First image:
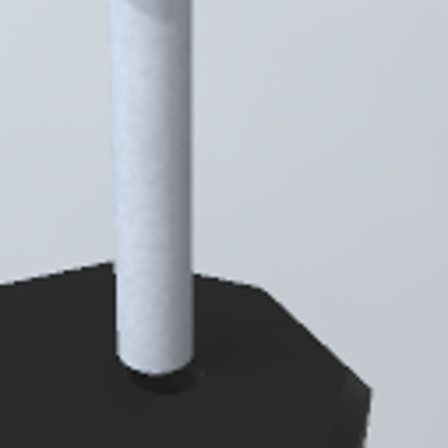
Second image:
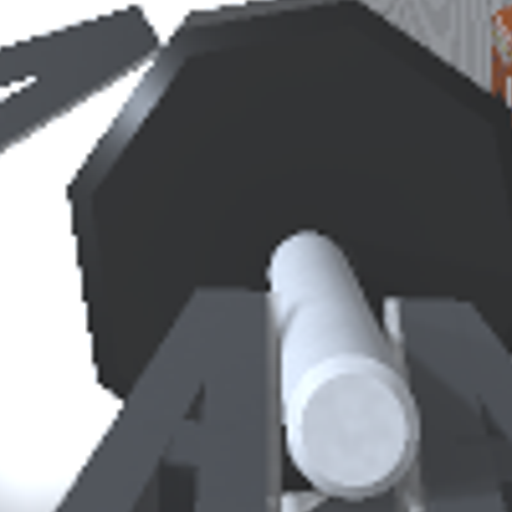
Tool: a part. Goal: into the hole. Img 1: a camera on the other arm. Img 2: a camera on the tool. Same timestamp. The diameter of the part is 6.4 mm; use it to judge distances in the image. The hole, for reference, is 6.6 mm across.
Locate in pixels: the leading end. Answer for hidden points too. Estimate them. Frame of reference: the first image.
[155, 357]
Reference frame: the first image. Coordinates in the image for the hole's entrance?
[163, 370]
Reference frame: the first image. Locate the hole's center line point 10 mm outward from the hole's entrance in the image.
[168, 269]
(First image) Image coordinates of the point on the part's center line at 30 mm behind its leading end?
[149, 18]
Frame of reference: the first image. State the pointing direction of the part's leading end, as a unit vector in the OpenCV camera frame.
[0.04, 0.94, 0.35]
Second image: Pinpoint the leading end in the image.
[308, 273]
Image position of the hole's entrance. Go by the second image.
[317, 275]
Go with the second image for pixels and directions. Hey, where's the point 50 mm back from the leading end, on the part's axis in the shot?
[345, 400]
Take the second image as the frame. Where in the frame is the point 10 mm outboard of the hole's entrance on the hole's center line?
[324, 300]
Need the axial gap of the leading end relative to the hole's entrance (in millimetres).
1.7 mm
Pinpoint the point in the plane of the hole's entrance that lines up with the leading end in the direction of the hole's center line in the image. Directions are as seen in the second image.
[308, 269]
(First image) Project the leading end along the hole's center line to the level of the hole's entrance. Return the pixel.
[154, 373]
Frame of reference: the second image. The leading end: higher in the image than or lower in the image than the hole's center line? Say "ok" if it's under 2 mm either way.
ok
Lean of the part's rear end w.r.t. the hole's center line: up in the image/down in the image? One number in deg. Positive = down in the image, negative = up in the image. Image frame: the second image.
-3
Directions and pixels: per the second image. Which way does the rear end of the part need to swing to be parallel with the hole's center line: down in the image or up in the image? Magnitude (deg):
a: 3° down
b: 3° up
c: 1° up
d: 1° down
a
